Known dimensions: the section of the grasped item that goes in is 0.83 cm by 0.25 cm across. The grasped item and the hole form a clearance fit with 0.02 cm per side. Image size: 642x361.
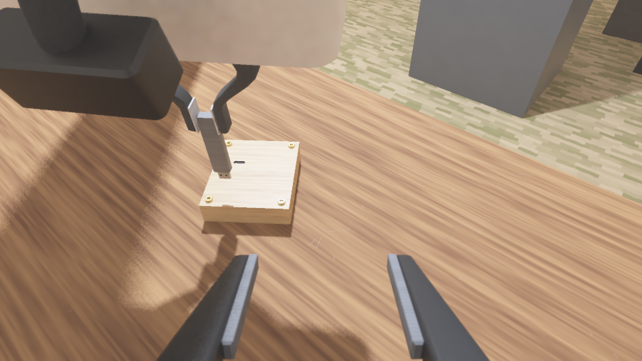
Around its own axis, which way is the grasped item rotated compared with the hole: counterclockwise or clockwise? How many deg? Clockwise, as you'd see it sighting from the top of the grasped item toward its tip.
Unclear from this view: somewhere between 32° clockwise and 0°. I'd look again from closer, or from another side.

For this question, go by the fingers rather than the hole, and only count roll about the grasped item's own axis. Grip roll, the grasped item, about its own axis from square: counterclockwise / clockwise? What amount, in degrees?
Hard to tell from this view: probably between 27° clockwise and 5° counterclockwise. I'd look again from closer, or from another side.

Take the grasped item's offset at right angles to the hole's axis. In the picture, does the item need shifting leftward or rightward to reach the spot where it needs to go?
It needs shifting rightward.

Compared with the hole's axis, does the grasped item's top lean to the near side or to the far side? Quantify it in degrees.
Far side, 2°

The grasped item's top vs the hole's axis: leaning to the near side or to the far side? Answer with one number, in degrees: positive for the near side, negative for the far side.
-2

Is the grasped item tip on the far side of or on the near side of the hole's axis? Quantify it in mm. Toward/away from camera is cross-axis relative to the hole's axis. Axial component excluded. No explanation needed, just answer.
Near side, 30 mm

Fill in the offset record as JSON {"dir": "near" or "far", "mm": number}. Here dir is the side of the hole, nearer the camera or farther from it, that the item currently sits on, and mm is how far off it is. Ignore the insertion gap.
{"dir": "near", "mm": 30}

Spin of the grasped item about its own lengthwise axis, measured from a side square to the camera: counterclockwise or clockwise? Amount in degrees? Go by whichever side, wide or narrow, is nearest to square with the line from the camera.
Unclear from this view: somewhere between 37° clockwise and 5° clockwise. I'd look again from closer, or from another side.

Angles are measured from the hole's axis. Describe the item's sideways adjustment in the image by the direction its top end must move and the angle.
Right, 2°

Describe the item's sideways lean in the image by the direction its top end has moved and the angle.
Left, 2°

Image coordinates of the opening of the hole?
(239, 162)

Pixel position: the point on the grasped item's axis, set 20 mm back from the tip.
(218, 154)

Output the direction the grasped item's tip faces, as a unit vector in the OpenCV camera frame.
[0.05, 0.72, 0.69]

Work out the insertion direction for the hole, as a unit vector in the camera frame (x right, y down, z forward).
[0.01, 0.71, 0.70]

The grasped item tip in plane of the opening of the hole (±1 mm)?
No

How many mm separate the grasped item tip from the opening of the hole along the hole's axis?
16 mm

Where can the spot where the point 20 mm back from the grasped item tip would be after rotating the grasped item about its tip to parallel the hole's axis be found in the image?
(219, 154)

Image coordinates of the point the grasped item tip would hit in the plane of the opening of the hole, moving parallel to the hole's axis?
(229, 194)
